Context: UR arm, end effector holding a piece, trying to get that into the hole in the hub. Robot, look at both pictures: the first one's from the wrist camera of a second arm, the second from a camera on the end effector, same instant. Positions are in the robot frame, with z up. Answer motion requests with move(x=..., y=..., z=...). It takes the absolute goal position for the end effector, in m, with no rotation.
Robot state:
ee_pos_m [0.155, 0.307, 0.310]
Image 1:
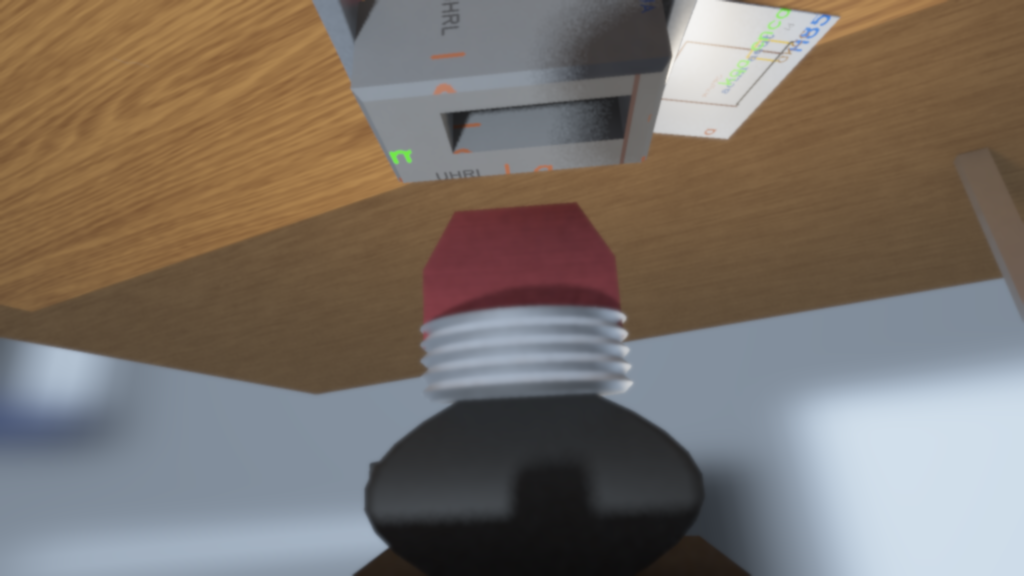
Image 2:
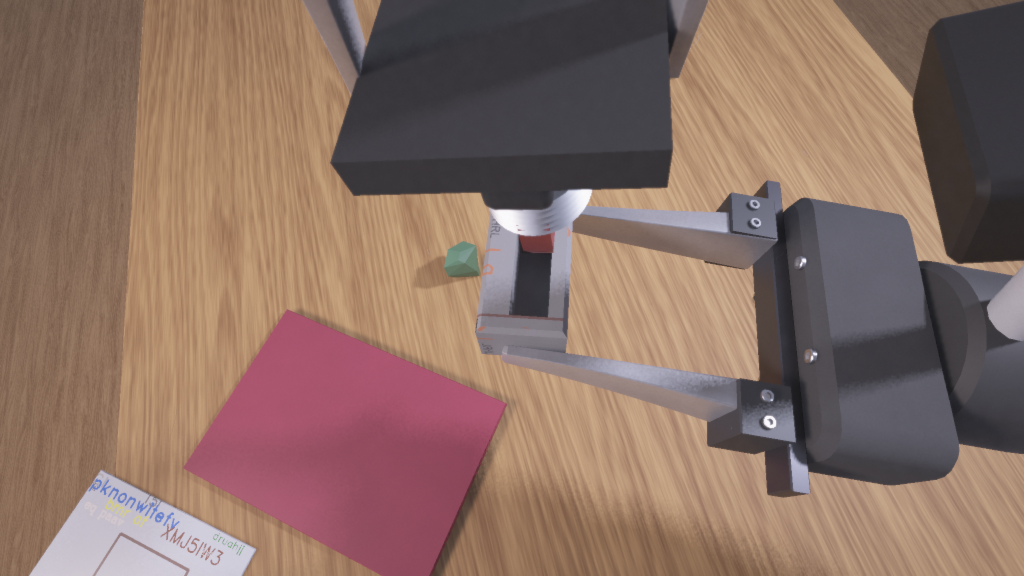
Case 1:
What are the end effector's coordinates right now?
[0.155, 0.307, 0.310]
